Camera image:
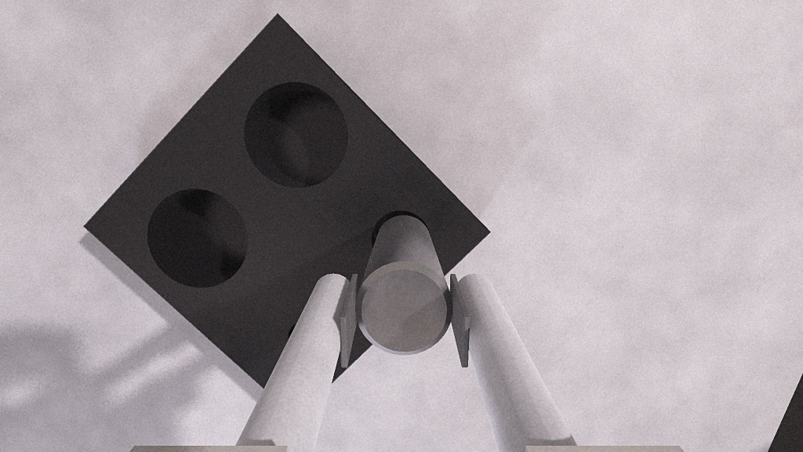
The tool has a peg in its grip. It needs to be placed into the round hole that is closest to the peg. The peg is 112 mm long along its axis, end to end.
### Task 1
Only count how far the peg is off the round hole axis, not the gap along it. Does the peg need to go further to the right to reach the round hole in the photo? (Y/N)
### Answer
N

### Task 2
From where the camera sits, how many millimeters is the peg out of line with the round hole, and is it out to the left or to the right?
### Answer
1.4 mm, to the right
